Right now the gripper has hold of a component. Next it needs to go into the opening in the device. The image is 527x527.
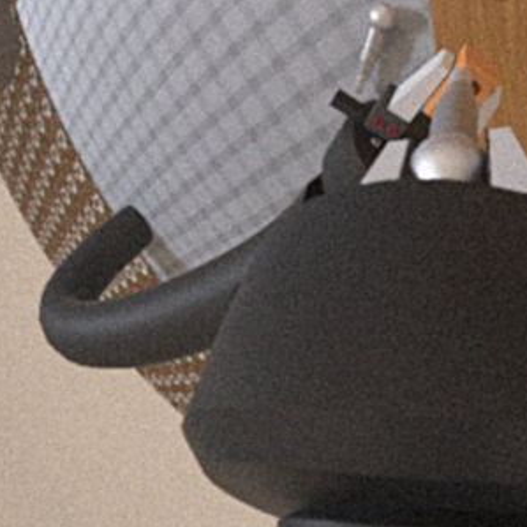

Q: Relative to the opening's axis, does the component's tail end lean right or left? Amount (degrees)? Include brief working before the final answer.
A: Tip at (460, 76)
50 mm back along its center line: (453, 138)
If it were straight, that would be at (456, 137)
The difference has a component of 2.9 px left
At about 3.23 px/mm, that's 2.9 / 3.23 = 0.9 mm
Its tail end leans asin(0.9 / 50) = 1° that way, so its tip points right
Answer: left, 1°
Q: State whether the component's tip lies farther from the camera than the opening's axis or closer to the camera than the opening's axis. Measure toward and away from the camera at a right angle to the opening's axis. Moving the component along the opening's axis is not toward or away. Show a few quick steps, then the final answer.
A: Tip at (460, 76), opening at (469, 90)
Gap along the axis ≈ 0.5 mm
Pushed straight in, it lands at (461, 76)
Its miss has a component of 13.6 px closer to the camera
Scale that way ≈ 2.21 px/mm
Offset = 13.6 / 2.21 = 6.2 mm
Answer: closer
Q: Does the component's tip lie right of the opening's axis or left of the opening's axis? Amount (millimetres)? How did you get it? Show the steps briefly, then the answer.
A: Tip at (460, 76), opening at (469, 90)
Gap along the axis ≈ 0.5 mm
Pushed straight in, it lands at (461, 76)
Its miss has a component of 9.0 px left
Scale that way ≈ 2.4 px/mm
Offset = 9.0 / 2.4 = 3.8 mm
Answer: left, 3.8 mm
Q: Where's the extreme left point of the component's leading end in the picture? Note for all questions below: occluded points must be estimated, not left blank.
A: (450, 76)
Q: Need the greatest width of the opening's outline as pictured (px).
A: 24 px
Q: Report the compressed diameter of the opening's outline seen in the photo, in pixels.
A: 22 px
